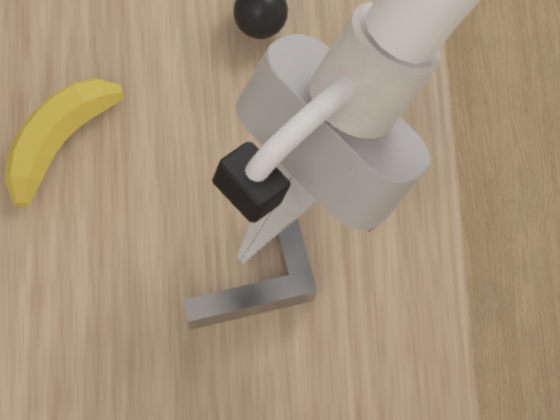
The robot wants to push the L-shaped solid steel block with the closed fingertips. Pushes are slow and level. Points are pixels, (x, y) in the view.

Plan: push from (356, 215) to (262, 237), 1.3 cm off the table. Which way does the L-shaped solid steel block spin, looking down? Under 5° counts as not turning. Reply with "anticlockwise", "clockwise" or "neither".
anticlockwise
